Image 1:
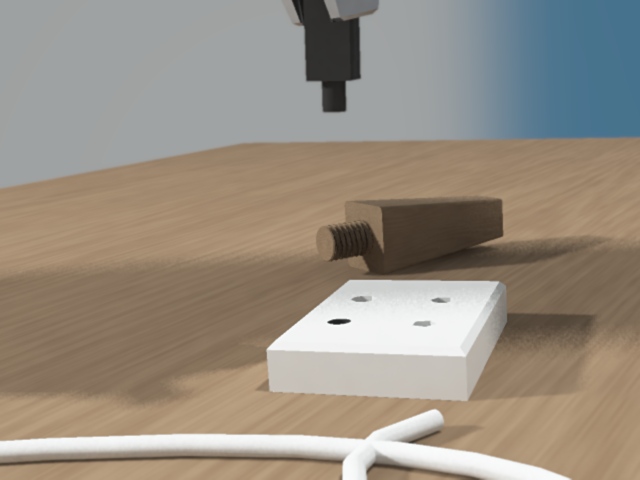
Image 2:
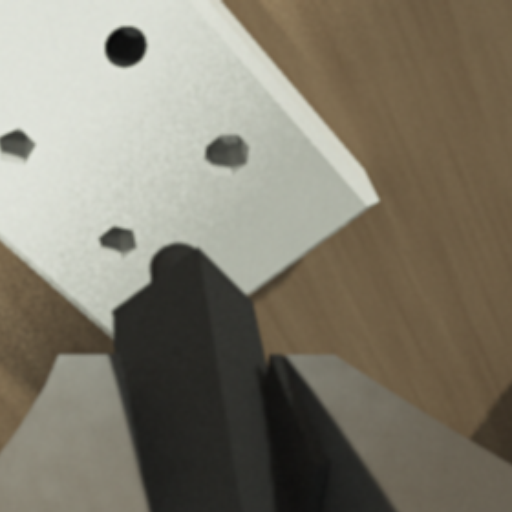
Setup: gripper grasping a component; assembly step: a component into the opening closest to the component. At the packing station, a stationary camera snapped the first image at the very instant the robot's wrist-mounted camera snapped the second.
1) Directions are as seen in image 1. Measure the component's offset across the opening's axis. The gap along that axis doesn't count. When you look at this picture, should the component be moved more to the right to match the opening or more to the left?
left
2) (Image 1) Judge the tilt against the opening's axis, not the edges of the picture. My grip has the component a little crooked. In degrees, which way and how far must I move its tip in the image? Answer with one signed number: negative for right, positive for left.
-2°
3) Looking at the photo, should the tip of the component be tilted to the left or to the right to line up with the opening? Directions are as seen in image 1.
To the right.
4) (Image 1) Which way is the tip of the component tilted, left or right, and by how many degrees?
Left, 2 degrees
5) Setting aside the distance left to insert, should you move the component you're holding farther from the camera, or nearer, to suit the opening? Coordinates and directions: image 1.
Nearer
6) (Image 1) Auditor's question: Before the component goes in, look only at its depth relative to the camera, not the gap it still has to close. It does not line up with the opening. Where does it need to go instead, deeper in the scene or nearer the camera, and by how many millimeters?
Nearer the camera, 3.3 mm
